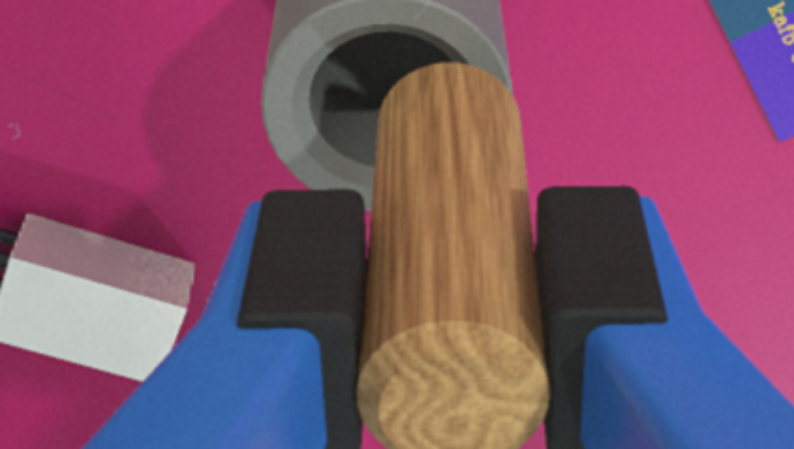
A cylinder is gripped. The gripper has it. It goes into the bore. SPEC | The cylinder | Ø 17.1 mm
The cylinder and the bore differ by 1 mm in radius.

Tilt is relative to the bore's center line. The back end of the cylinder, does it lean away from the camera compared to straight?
No
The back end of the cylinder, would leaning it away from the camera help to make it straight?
Yes
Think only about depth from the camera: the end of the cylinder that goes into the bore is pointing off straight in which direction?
Away from the camera
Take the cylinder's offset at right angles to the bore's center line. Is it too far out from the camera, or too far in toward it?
Too far out from the camera, 1 mm.
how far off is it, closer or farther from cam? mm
farther, 1 mm
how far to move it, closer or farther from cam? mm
closer, 1 mm
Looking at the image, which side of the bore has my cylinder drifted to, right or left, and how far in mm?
Right, 7 mm
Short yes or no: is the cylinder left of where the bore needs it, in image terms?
No
